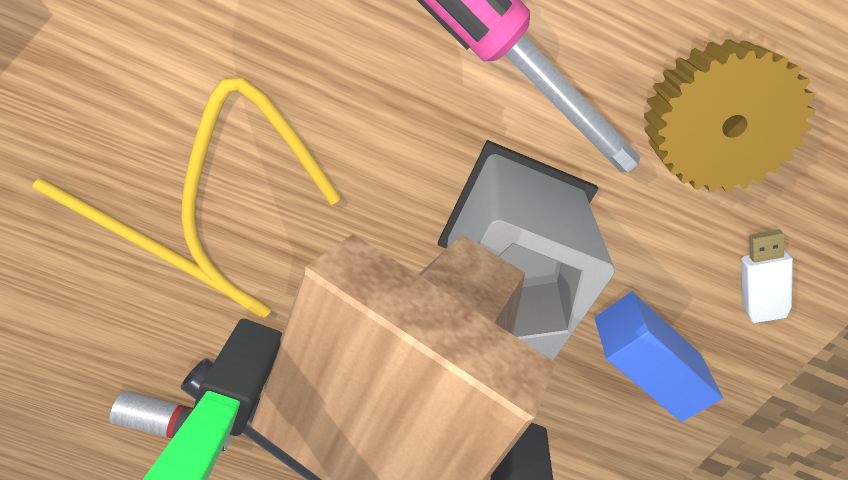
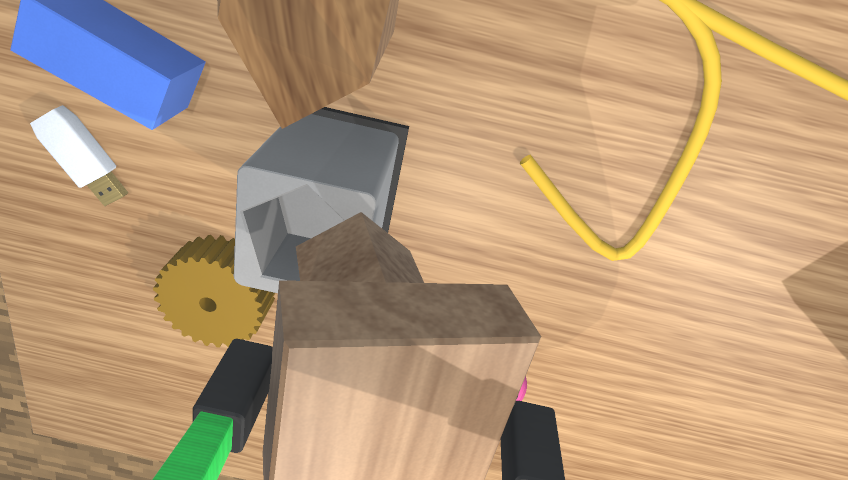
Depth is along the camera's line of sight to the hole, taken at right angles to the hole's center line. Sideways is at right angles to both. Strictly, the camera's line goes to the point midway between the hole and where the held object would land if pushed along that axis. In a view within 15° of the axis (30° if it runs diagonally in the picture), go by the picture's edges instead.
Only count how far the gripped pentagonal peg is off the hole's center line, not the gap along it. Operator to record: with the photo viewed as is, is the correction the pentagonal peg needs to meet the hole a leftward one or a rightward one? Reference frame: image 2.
Leftward

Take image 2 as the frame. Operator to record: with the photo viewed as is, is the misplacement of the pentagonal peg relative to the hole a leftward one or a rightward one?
Rightward

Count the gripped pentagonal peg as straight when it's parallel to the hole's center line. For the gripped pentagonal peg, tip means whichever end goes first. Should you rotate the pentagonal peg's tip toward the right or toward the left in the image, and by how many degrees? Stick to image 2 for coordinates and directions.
Toward the right, 19.1°

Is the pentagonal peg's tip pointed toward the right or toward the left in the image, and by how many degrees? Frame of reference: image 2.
Toward the left, 19.1°
